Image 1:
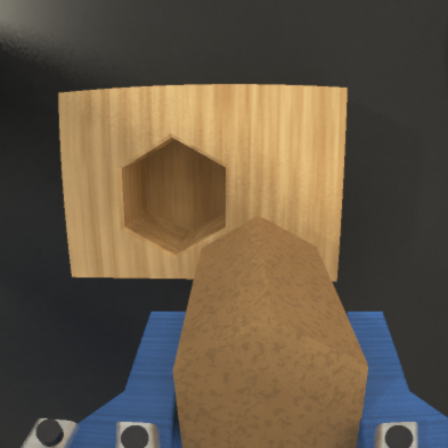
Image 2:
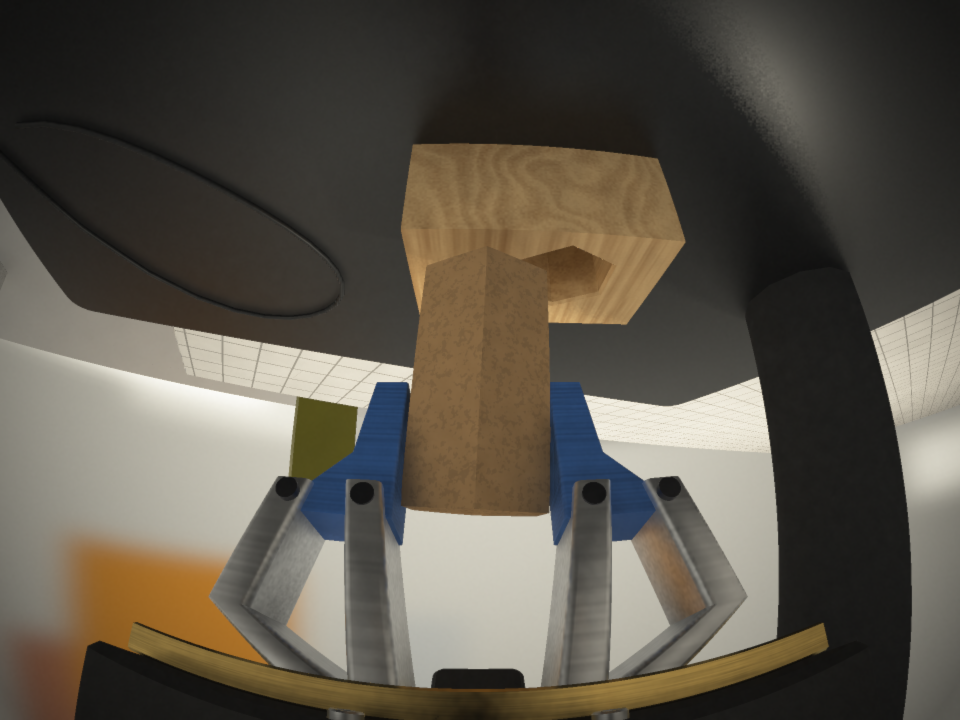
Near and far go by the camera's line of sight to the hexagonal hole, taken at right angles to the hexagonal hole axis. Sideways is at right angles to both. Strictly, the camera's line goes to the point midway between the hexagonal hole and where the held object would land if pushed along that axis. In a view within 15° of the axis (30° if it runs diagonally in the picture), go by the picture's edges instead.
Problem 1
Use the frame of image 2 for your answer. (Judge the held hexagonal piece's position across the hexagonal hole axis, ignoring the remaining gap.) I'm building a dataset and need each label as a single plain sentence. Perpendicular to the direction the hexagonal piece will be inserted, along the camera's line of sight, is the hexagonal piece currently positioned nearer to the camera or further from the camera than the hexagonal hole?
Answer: It is positioned nearer to the camera.
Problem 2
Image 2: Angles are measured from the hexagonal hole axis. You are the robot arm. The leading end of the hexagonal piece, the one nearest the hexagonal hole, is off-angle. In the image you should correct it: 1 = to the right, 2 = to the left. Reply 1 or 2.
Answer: 2
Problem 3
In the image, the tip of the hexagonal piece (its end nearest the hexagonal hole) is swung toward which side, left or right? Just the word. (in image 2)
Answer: right
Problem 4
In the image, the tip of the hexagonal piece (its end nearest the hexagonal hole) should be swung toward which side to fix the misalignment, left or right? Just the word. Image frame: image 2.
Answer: left
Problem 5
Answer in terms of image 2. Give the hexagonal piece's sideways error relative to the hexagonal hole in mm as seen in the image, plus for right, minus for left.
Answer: -22.3 mm
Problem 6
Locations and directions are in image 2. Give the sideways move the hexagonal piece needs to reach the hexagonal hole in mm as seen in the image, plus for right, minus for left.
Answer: +22.3 mm
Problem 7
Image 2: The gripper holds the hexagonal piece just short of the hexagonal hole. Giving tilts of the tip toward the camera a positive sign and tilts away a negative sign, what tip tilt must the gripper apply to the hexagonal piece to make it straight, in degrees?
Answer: +2°
